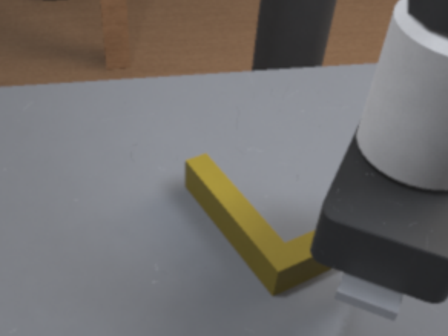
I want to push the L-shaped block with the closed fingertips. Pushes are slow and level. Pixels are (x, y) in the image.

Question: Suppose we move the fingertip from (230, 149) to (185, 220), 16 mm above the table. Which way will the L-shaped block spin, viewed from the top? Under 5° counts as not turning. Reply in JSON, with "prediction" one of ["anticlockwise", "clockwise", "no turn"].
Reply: {"prediction": "anticlockwise"}
